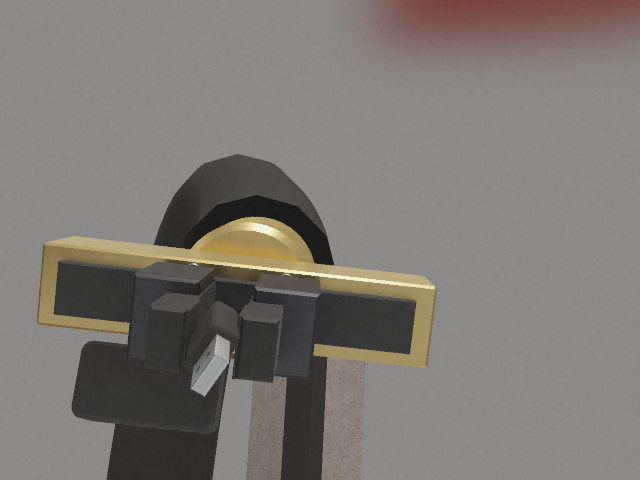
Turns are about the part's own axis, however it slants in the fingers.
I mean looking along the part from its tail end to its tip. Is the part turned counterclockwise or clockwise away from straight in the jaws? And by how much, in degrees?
Counterclockwise, 28.3°
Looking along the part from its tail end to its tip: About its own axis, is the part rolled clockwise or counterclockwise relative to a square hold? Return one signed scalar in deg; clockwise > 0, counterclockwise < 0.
-28.3
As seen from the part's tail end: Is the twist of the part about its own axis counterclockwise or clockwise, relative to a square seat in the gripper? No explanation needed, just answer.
Counterclockwise
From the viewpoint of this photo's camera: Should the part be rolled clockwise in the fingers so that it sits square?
No
